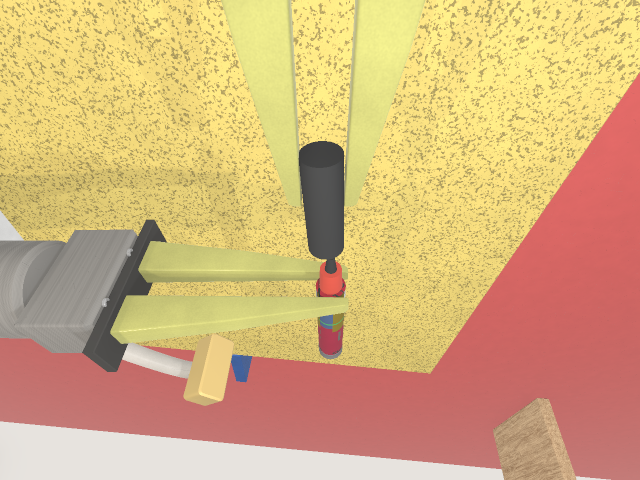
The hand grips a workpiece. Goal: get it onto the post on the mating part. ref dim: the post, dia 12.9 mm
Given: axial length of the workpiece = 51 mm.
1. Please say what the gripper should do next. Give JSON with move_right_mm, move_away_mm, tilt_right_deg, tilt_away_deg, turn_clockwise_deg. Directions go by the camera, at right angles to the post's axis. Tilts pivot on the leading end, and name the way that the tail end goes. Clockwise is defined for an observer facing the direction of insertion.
{"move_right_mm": 2.3, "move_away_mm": 3.0, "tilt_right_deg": 2, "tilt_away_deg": -1, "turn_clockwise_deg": 0}
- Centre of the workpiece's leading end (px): x=326, y=246
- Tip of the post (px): x=330, y=257
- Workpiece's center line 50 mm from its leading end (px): x=321, y=156
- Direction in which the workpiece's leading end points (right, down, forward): [0.04, 0.65, 0.76]
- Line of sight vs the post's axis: 39°
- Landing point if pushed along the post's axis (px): x=326, y=261
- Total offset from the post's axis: 3.7 mm
